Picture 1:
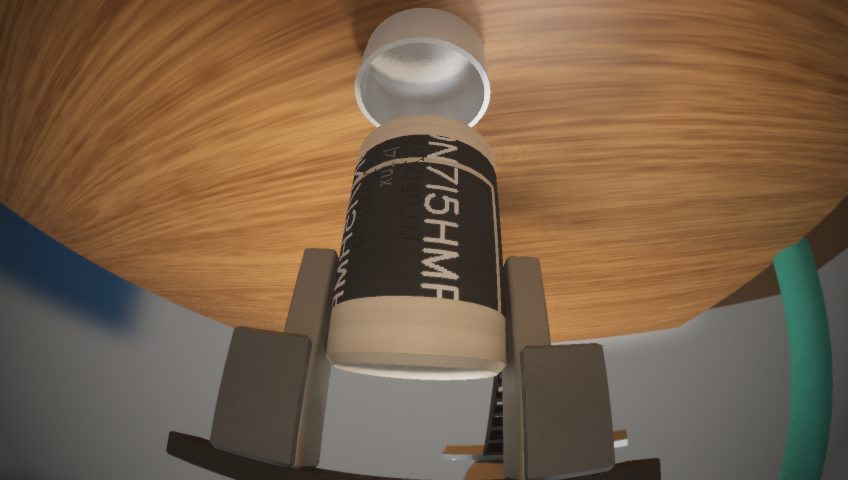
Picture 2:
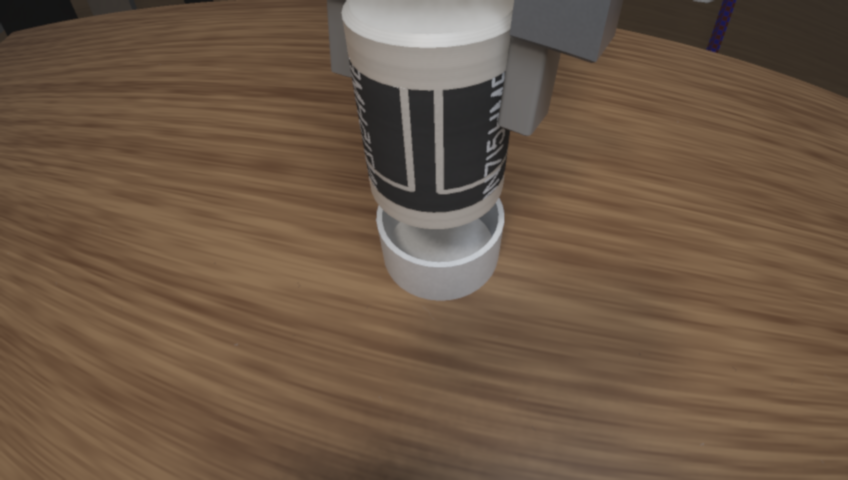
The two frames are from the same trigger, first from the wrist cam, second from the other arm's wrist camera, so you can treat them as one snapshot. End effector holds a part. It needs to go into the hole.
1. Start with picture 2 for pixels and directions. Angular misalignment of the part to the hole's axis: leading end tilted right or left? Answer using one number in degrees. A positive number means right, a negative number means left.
-0.3
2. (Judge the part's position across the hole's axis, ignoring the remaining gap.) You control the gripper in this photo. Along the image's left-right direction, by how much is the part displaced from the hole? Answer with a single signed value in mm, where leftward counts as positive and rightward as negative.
+1 mm
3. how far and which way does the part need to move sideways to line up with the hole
1 mm right
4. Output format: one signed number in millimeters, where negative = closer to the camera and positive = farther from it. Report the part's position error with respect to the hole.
-7
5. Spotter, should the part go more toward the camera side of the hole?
No
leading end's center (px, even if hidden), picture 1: (426, 160)
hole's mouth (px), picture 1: (421, 95)
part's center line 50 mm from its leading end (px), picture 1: (418, 317)
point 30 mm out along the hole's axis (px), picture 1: (416, 158)
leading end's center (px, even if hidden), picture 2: (436, 180)
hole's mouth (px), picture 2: (440, 213)
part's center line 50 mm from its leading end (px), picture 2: (433, 45)
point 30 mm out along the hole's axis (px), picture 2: (439, 155)
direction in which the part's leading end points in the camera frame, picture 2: [0.04, 0.59, 0.81]
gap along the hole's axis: 25 mm
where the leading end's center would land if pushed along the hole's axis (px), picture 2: (438, 227)
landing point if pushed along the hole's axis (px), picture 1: (429, 109)
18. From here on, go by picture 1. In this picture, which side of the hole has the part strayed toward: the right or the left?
It has strayed toward the right.
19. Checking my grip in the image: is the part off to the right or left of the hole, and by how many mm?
Right, 3 mm
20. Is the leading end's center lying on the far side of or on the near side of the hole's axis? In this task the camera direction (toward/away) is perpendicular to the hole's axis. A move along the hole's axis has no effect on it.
far side
